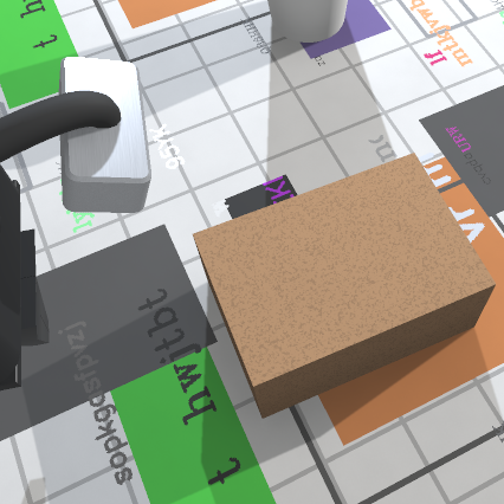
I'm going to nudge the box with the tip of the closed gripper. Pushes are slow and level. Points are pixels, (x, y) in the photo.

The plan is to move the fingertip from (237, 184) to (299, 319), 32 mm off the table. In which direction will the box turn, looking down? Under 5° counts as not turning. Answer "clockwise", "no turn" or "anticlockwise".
anticlockwise
